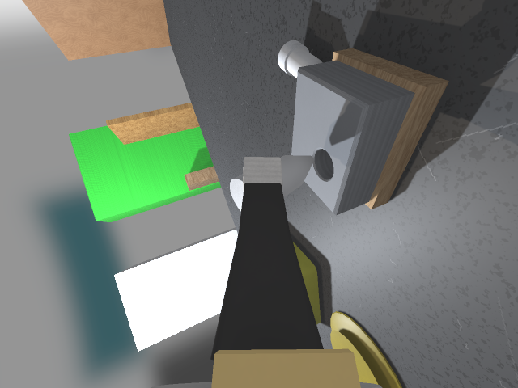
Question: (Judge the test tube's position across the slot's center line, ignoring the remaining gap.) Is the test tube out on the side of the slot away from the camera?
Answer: No
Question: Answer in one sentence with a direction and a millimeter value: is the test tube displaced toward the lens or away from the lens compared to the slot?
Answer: It is displaced 3.9 mm toward the lens.
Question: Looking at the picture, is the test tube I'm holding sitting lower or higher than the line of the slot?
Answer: higher
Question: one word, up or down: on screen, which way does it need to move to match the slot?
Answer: down
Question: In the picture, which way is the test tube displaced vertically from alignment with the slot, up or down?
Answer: Up
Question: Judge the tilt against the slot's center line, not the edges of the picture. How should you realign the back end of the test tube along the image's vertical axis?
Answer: Tilt it up
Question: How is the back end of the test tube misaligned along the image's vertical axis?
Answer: Tilted down
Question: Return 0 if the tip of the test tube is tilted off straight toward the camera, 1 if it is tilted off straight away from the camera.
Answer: 1
